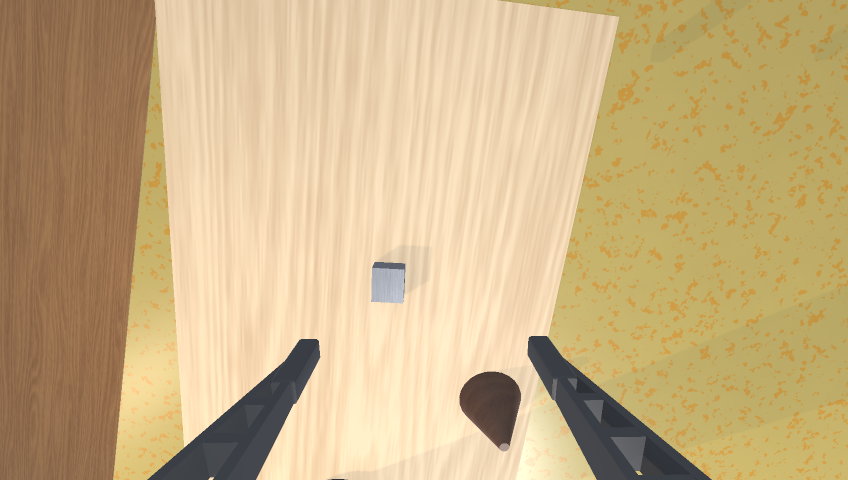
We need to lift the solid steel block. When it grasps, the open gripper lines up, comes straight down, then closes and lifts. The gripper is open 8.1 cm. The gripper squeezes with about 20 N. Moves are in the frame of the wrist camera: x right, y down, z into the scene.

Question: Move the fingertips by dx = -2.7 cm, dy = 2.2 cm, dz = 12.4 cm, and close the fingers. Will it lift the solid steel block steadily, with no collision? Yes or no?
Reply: No

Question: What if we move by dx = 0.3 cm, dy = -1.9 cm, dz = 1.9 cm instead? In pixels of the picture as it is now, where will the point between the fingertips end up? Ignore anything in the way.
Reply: (429, 290)

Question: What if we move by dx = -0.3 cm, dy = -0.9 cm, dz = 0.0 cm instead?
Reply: (417, 325)
